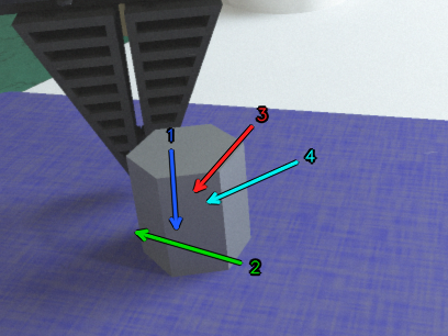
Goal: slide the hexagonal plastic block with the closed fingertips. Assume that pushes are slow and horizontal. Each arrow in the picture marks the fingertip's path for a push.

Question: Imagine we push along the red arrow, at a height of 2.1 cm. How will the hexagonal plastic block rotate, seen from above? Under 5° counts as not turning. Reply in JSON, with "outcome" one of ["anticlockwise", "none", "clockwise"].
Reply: {"outcome": "none"}
